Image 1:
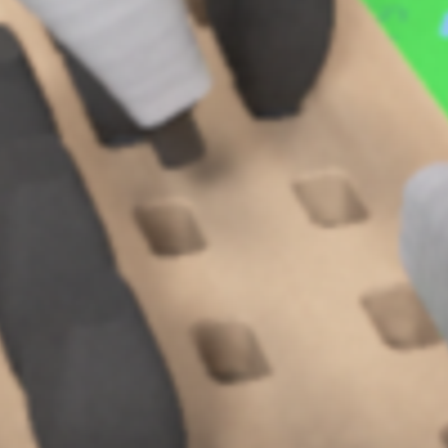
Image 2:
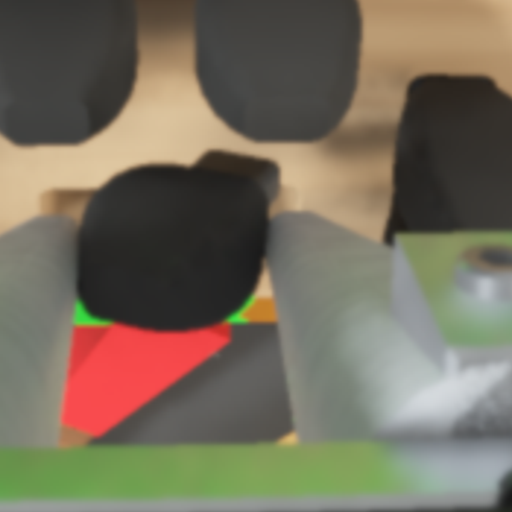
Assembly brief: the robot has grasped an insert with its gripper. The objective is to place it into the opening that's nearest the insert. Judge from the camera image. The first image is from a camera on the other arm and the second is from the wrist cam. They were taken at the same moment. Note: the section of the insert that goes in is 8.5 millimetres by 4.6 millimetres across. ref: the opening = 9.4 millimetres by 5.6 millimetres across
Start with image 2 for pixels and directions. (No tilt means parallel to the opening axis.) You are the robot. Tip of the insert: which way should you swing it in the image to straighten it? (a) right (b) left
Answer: b
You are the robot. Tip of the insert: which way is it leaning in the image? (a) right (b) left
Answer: a
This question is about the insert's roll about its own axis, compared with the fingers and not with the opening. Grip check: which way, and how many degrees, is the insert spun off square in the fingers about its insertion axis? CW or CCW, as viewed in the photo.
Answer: CW 4°
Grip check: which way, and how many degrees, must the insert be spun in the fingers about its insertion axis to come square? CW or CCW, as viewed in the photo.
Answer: CCW 4°
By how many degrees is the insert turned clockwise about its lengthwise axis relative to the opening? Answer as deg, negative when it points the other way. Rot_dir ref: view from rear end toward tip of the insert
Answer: 0
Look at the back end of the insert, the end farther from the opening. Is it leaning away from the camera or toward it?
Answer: Toward it
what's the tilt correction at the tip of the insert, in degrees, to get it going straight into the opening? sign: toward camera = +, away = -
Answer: +23°
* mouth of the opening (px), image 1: (170, 227)
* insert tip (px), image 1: (174, 132)
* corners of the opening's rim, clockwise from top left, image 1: (131, 207), (185, 197), (211, 247), (155, 258)
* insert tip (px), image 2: (242, 173)
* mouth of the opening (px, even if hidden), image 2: (263, 96)
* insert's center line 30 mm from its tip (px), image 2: (125, 294)
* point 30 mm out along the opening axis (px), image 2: (282, 299)
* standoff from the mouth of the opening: 12.6 mm
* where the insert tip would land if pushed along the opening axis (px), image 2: (236, 96)
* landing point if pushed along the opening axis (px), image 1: (178, 243)
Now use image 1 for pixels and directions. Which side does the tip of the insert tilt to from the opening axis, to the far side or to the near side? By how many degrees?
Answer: far side, 27°
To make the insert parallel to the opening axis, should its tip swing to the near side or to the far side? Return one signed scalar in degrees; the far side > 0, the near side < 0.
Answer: -27
